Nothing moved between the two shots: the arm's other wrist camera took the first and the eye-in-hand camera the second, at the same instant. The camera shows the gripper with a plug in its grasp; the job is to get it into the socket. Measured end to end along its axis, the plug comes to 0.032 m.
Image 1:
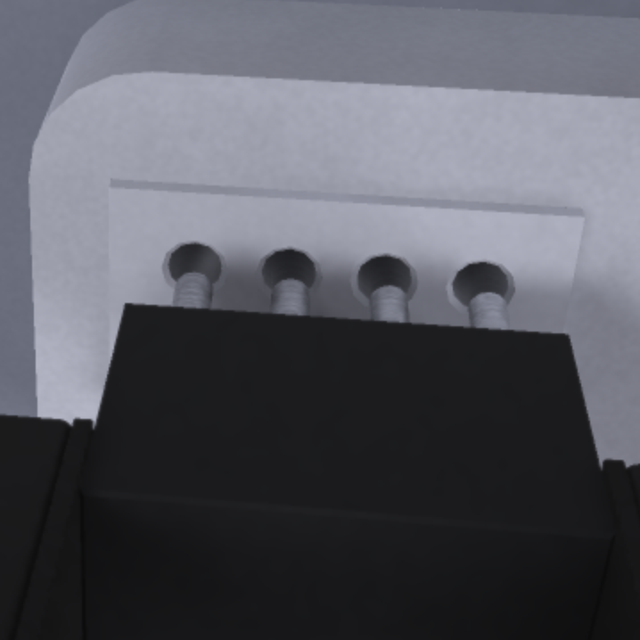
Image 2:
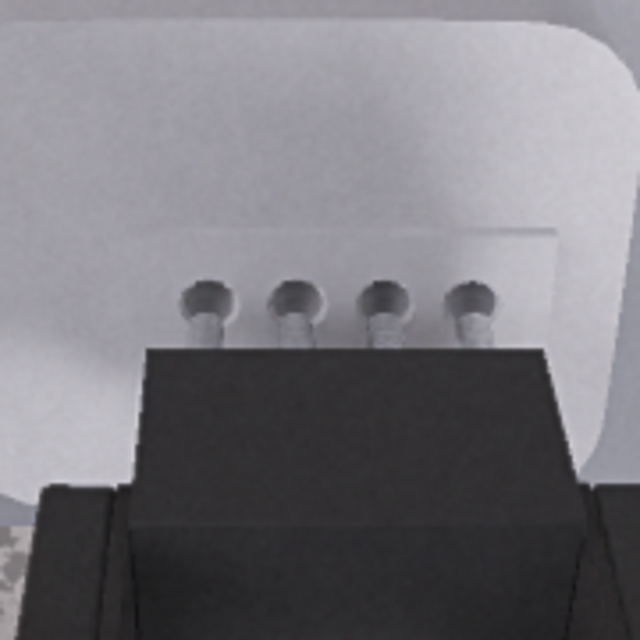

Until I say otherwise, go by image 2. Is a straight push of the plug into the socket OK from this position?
Yes. It's lined up and straight, so slide it straight in.

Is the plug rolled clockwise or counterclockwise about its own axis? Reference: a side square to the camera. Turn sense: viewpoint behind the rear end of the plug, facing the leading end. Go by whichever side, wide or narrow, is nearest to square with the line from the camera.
clockwise
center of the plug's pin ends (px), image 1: [335, 339]
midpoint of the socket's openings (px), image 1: [332, 318]
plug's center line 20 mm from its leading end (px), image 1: [334, 492]
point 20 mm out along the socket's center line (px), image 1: [331, 463]
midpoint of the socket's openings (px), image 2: [340, 341]
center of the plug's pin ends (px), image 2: [338, 364]
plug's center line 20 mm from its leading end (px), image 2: [348, 504]
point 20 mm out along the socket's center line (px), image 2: [349, 477]
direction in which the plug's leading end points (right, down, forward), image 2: [0.00, -0.57, 0.82]
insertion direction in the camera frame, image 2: [0.00, -0.57, 0.82]
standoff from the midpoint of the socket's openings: 3.4 mm
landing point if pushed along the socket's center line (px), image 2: [337, 343]
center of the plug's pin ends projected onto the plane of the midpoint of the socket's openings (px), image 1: [336, 317]
